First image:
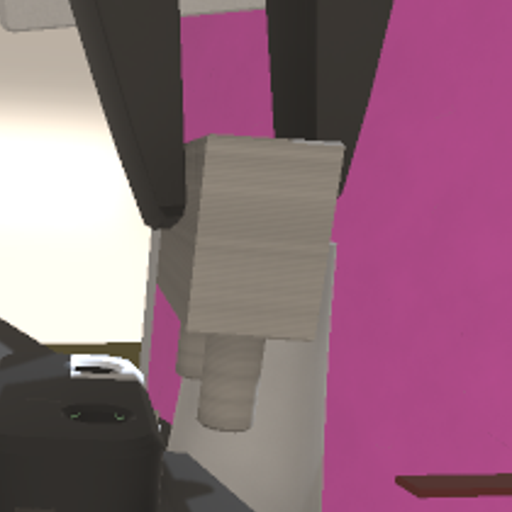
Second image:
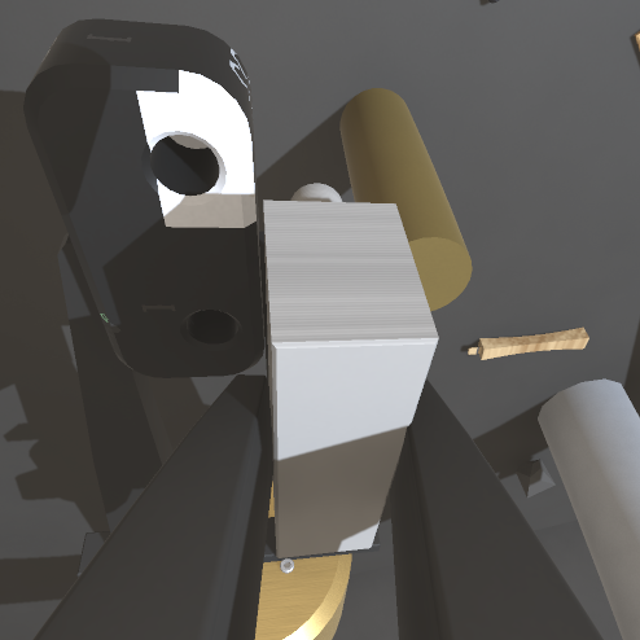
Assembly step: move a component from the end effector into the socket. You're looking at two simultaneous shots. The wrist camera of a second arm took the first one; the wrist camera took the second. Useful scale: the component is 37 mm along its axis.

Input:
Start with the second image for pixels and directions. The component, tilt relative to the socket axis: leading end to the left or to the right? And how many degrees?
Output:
left, 1°

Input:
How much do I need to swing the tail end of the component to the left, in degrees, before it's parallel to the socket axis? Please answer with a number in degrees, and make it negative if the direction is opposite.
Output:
1

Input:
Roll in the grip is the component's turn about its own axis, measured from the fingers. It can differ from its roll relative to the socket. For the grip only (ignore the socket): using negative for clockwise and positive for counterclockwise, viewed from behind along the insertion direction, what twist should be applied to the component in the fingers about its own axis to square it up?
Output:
3°

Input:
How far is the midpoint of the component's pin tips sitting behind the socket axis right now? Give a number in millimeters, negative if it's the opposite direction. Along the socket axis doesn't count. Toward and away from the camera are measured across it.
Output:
4.1

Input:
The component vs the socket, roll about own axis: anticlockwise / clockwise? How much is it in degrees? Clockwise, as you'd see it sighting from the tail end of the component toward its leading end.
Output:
clockwise, 1°

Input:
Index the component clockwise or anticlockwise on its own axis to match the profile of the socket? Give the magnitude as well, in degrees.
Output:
anticlockwise, 1°

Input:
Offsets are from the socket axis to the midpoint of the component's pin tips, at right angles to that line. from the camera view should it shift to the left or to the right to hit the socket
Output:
to the left

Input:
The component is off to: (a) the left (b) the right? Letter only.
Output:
b

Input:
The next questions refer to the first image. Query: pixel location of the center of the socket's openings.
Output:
[95, 387]

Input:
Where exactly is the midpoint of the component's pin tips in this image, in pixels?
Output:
[209, 398]

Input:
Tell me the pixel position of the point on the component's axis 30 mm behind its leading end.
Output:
[233, 198]

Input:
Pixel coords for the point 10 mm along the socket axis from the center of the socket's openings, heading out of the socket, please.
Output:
[99, 325]

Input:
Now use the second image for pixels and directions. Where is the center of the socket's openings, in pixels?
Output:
[200, 262]

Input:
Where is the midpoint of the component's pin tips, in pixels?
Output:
[311, 285]

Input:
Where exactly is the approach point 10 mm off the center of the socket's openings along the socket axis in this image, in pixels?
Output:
[196, 306]

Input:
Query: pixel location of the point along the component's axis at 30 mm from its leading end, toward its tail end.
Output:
[331, 431]

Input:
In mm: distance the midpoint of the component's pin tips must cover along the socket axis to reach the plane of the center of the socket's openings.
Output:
0.3 mm

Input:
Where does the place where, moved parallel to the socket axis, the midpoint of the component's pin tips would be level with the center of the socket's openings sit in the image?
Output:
[311, 284]

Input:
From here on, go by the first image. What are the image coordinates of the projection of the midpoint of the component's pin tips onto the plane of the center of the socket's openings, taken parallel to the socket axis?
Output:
[209, 399]

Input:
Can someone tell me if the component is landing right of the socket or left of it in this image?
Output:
It's landing right of it.
